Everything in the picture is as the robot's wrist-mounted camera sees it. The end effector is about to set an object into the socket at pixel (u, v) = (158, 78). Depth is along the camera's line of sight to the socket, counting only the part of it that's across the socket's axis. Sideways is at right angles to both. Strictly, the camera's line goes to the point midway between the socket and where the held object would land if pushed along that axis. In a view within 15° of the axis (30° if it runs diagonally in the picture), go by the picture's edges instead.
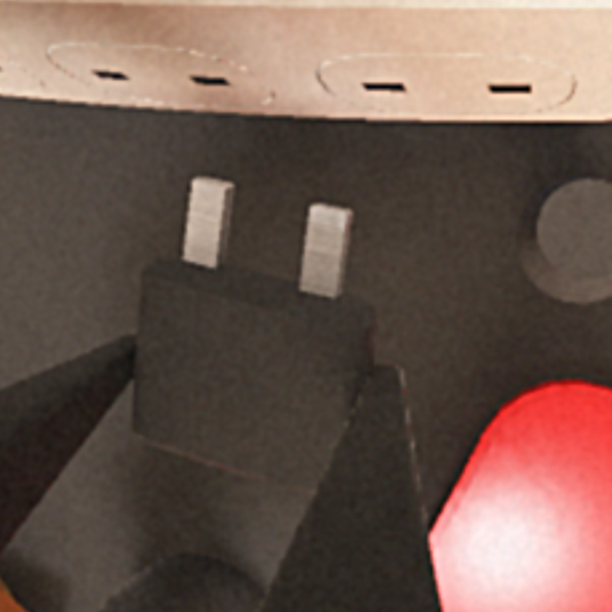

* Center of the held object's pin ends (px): x=271, y=194
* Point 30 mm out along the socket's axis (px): x=137, y=236
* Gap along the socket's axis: 20 mm
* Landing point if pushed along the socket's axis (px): x=282, y=82
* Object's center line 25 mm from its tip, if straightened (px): x=262, y=338

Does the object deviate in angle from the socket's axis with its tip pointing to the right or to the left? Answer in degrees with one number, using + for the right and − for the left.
2

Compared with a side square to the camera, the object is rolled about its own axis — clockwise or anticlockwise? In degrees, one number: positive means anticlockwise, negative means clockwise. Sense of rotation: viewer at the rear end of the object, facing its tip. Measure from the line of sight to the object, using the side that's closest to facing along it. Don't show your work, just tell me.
19

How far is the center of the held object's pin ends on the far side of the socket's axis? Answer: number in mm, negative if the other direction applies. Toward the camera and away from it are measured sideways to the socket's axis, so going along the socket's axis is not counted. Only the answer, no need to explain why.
-11

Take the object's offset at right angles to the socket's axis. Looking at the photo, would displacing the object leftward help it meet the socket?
Yes

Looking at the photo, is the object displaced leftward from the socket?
No

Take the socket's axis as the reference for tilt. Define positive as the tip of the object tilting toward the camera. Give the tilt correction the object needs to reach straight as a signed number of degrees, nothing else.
-16

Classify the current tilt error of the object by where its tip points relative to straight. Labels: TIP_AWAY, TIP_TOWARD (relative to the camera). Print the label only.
TIP_TOWARD
